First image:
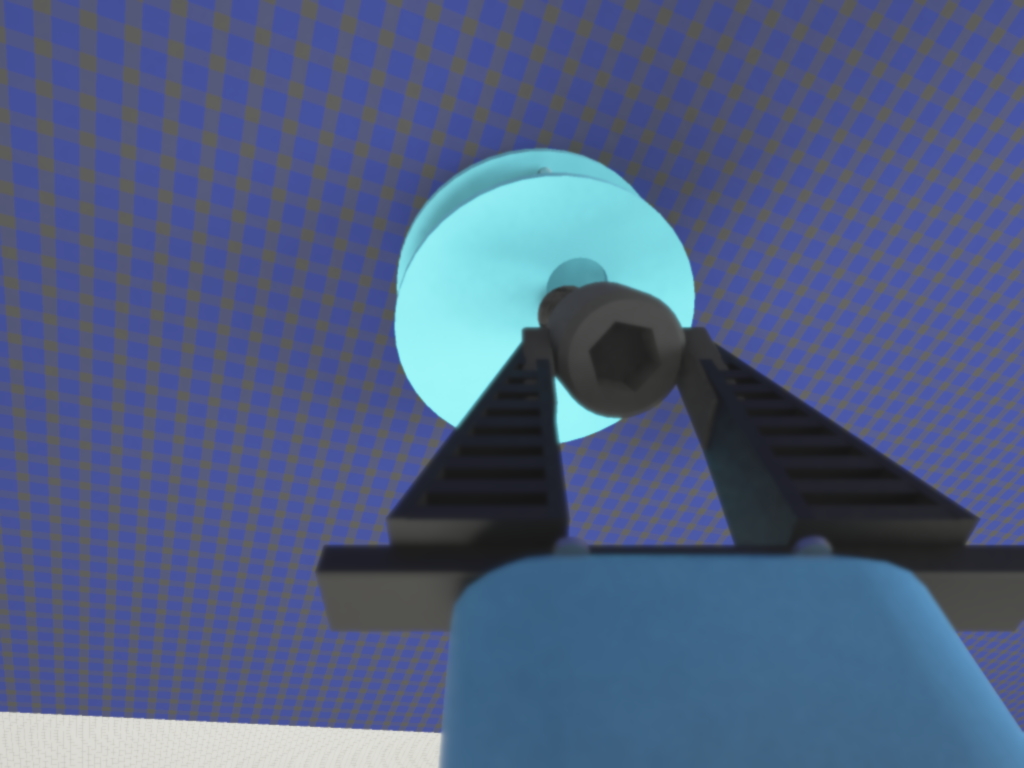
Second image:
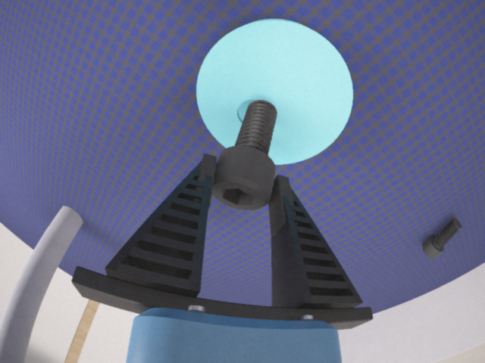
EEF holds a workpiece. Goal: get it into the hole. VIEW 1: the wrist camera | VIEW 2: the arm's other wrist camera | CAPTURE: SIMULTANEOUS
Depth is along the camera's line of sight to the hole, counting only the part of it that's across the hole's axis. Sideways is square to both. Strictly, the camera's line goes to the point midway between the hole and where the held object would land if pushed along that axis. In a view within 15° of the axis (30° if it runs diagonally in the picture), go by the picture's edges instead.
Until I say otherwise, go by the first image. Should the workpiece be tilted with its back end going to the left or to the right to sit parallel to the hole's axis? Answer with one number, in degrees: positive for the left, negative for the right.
+8
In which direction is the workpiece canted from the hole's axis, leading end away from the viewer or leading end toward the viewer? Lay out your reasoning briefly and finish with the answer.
Leading end at (565, 314)
50 mm back along its center line: (608, 345)
If it were straight, that would be at (604, 402)
The difference has a component of 44.0 px toward the viewer
At about 3.1 px/mm, that's 44.0 / 3.1 = 14.2 mm
Its back end leans asin(14.2 / 50) = 16° that way, so its leading end points away from the viewer
Answer: away
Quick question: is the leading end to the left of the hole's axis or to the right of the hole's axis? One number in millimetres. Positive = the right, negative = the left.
-7.4
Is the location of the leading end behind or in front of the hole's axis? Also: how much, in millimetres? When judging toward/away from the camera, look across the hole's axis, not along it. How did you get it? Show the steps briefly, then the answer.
The first image: leading end at (565, 314), hole at (577, 287)
The second image: leading end at (262, 110), hole at (252, 113)
Let g be the gap along the axis, d the offset away from the first image's camera, and s the offset to the right in the first image
s ≈ -7.4 mm
In the first image it looks 6.1 mm out along the axis: 0.48 g + 0.88 d + 0.03 s = 6.1
In the second image it looks -3.4 mm out along the axis: 0.42 g - 0.87 d + 0.26 s = -3.4
Solving: g = 5.3 mm, d = 4.3 mm
Answer: 4.3 mm behind
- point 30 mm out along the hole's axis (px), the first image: (600, 330)
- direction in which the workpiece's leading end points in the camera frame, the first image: [-0.13, -0.24, 0.96]
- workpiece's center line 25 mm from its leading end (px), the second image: (254, 138)
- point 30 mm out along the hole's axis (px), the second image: (247, 135)
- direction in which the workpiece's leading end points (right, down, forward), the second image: [0.24, -0.83, 0.51]
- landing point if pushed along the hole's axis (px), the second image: (263, 107)
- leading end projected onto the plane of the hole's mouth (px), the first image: (562, 307)
